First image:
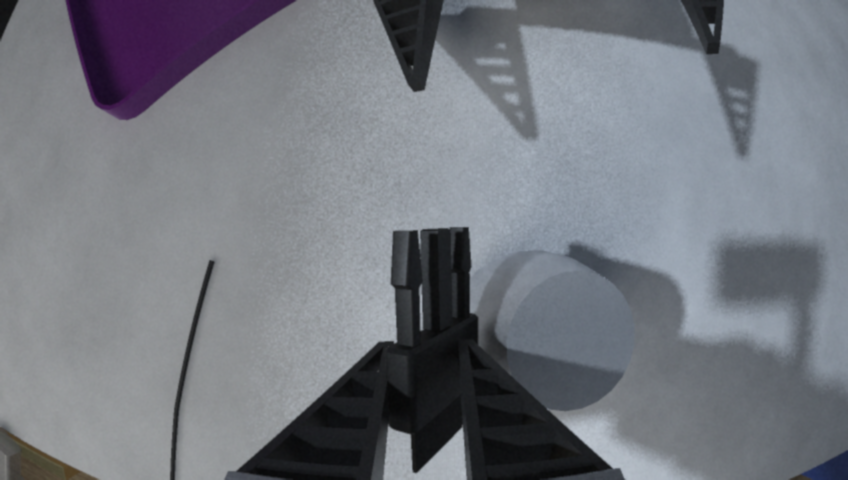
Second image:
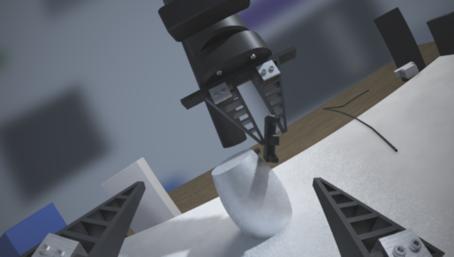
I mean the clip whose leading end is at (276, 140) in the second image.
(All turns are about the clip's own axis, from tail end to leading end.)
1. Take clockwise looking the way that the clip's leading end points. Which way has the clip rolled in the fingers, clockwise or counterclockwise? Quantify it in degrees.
28° counterclockwise

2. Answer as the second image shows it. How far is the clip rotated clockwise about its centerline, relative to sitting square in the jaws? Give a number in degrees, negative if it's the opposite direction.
+28

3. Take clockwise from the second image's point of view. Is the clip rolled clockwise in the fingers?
Yes

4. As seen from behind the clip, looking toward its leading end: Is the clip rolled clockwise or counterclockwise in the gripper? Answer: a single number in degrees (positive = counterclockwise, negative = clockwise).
+28
